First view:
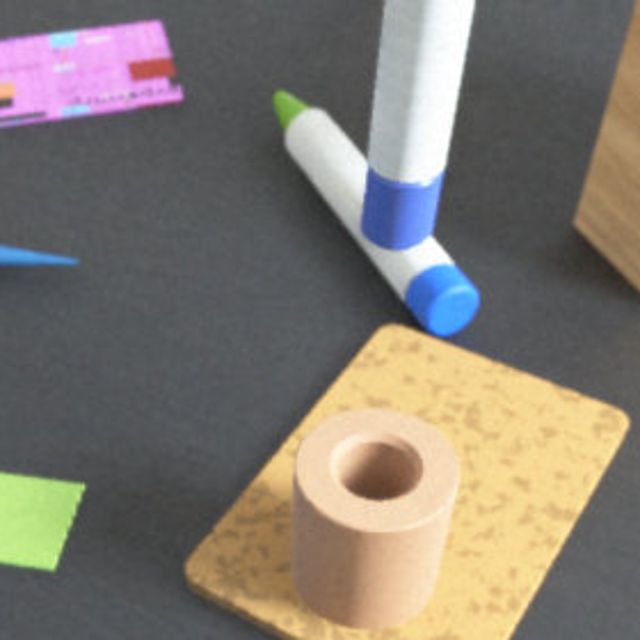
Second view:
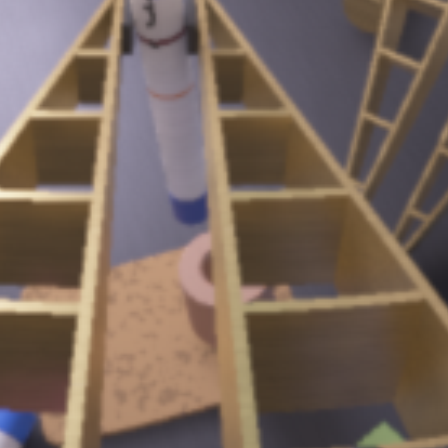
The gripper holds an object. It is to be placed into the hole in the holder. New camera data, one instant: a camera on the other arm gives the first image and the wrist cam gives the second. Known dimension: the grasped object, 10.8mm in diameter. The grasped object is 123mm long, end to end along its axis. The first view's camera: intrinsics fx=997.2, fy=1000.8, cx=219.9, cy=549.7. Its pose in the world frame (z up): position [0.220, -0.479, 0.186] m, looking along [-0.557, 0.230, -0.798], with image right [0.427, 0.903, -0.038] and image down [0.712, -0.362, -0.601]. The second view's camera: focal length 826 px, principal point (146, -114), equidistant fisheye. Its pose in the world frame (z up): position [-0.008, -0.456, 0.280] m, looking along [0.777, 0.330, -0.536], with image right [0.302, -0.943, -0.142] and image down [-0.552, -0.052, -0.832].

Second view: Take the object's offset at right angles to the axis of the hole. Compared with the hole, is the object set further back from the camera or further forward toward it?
Further forward
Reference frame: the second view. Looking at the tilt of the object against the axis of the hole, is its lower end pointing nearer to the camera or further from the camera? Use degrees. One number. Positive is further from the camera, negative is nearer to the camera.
-1.6
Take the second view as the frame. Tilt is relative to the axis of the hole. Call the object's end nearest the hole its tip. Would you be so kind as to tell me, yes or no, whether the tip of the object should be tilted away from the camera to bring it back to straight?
Yes
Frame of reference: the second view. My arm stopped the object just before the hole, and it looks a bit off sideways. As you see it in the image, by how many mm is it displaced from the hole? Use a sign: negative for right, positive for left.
+6.7 mm
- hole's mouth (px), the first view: (376, 465)
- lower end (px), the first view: (395, 232)
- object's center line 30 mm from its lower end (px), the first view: (423, 35)
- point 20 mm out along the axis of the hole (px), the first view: (386, 384)
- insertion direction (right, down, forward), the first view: [0.04, 0.60, 0.80]
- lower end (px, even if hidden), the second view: (193, 211)
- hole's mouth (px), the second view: (225, 266)
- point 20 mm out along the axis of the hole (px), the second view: (220, 233)
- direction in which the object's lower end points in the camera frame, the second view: [0.14, 0.85, 0.51]
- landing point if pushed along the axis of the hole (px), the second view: (206, 286)
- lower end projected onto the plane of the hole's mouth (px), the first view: (371, 429)
